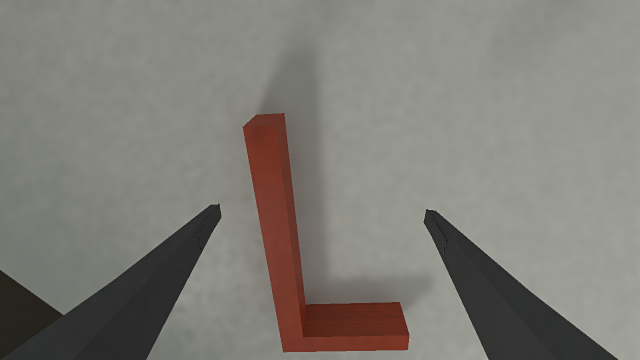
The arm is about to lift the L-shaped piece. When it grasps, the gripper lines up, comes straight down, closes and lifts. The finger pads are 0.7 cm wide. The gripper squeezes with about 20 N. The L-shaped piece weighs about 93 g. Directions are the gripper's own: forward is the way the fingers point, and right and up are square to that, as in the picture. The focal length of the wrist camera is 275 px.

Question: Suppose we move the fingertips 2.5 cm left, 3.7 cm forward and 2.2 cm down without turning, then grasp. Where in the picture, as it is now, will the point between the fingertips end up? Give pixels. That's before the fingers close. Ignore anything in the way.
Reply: (280, 209)

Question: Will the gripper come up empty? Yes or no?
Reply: No

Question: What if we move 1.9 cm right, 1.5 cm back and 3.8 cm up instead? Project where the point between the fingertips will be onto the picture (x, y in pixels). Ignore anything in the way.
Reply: (379, 141)

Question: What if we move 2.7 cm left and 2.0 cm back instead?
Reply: (250, 238)

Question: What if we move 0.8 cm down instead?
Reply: (321, 228)
